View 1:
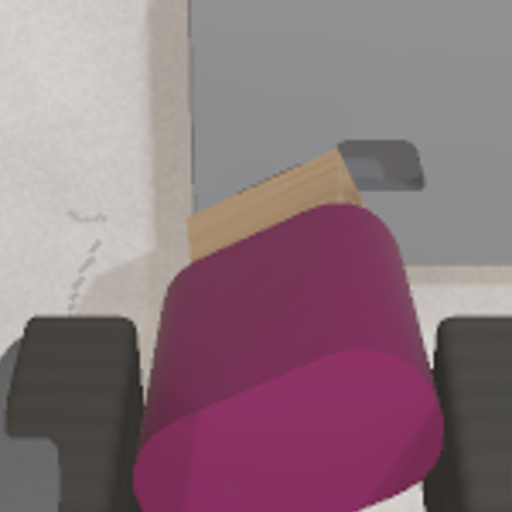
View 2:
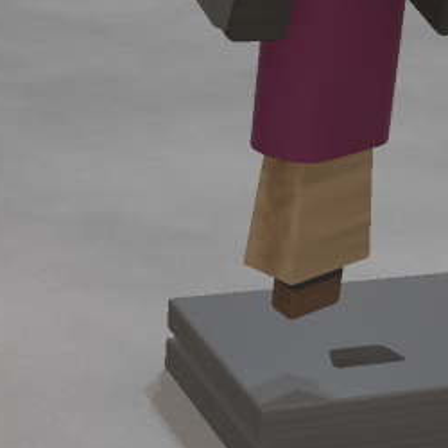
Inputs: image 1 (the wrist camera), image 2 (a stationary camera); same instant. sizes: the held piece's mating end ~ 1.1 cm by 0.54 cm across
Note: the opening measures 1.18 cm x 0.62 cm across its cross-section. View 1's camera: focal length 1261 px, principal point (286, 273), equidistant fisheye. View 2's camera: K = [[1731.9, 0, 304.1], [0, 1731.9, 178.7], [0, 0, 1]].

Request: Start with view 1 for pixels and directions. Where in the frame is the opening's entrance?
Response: (375, 166)

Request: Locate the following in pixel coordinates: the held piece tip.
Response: (279, 198)

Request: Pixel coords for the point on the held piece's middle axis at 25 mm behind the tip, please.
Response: (282, 291)

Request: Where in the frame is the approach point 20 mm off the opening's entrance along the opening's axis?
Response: (388, 224)

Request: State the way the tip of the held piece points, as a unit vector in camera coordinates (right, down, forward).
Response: [-0.02, -0.39, 0.92]

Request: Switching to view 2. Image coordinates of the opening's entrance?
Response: (363, 355)

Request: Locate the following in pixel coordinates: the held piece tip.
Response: (302, 305)

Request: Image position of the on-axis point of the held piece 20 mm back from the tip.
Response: (316, 176)

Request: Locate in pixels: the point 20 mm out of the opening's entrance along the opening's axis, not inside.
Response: (375, 231)

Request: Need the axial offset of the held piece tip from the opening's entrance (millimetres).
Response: 10 mm

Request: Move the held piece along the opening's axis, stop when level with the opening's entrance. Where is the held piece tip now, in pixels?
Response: (297, 365)

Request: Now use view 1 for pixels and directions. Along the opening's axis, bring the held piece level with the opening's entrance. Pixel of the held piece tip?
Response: (280, 171)

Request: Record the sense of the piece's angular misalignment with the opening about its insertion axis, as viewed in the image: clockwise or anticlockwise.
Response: anticlockwise

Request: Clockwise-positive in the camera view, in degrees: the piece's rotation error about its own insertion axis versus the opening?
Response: -26°

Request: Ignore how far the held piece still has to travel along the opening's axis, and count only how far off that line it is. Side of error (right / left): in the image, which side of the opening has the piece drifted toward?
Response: Left

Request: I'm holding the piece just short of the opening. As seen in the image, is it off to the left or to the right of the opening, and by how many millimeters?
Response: To the left, 11 mm

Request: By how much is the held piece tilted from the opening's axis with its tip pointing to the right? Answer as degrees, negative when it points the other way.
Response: -1

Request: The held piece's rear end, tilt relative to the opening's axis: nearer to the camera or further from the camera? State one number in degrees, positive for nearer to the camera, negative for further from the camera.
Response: -1
